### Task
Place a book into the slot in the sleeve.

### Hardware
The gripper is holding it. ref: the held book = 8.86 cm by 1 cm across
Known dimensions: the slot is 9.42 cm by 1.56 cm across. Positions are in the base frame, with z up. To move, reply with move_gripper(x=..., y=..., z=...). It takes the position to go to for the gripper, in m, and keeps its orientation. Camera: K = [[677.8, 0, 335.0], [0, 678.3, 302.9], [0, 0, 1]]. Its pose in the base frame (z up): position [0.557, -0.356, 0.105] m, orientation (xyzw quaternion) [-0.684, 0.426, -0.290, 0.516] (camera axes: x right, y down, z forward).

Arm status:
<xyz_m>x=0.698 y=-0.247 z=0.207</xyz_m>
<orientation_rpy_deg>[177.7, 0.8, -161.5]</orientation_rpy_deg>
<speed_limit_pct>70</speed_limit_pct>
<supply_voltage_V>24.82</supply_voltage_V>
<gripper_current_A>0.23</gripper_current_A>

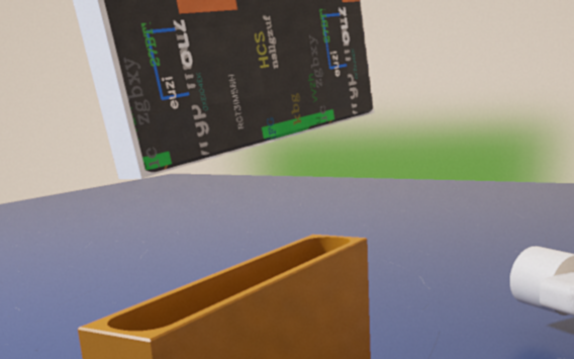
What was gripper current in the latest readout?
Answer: 0.23 A
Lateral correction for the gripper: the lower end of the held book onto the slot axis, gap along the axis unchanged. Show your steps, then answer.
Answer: Now at x=0.698 y=-0.247 z=0.207
Move by x=-0.011 y=0.001 z=0.000
x: 0.698 - 0.011 = 0.687
y: -0.247 + 0.001 = -0.246
z: 0.207 + 0.000 = 0.207
Final answer: move_gripper(x=0.687, y=-0.246, z=0.207)
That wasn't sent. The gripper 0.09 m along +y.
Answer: move_gripper(x=0.698, y=-0.157, z=0.207)
